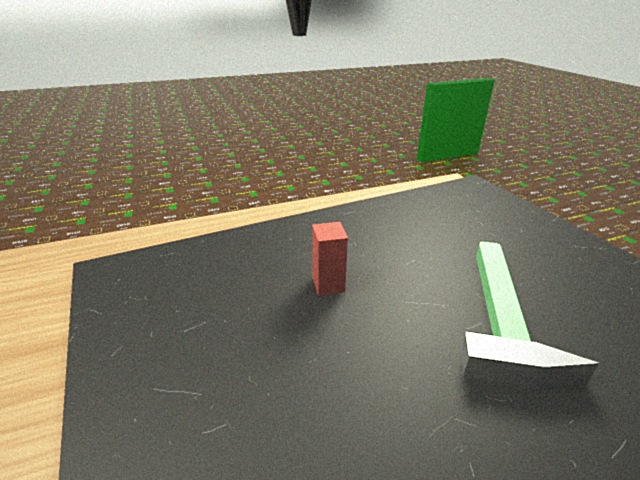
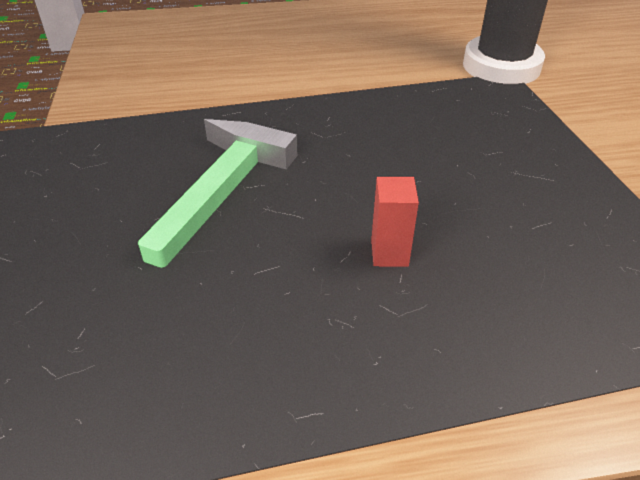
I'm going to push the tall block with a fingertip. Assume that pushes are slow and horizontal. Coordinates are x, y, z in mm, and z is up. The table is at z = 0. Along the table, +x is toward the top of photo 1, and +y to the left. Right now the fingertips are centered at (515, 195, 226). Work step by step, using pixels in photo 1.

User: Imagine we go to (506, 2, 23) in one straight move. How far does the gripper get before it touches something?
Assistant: Path of the gripper's tip: (299, 35) to (501, 270)
Height above the table: 226 mm to 23 mm
Nothing is in the way.
Answer: All the way
